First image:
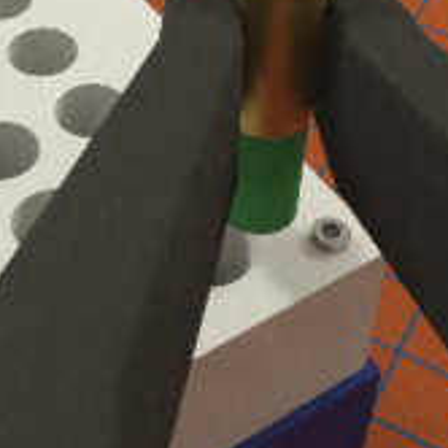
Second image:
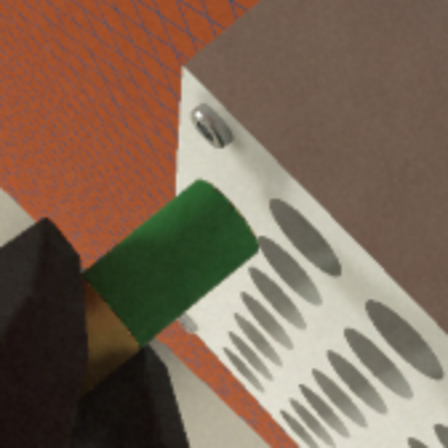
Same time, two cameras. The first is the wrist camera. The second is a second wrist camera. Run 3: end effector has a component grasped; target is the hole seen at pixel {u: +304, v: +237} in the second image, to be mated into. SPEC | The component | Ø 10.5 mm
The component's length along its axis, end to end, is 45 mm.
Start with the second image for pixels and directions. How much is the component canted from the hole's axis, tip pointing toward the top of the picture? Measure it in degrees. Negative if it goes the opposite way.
-1.1
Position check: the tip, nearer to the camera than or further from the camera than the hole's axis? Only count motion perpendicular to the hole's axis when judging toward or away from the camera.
Further
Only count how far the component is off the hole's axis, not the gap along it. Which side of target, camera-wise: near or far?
Far.
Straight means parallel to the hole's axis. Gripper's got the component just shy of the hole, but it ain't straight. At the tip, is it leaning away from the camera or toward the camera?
Toward
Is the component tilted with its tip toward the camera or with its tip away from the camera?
It's tilted 2.2° with its tip toward the camera.
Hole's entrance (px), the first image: [210, 251]
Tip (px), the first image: [257, 206]
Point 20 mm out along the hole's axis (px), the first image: [218, 144]
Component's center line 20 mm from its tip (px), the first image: [268, 90]
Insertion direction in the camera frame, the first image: [0.00, 0.79, 0.61]
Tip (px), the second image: [229, 213]
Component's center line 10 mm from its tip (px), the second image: [159, 271]
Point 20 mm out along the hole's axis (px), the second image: [164, 357]
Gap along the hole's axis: 0.004 m
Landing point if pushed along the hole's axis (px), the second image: [257, 190]
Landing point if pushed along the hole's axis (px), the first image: [254, 226]
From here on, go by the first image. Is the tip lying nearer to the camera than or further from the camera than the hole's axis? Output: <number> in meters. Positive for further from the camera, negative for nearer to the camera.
0.005
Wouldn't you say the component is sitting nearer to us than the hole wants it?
No
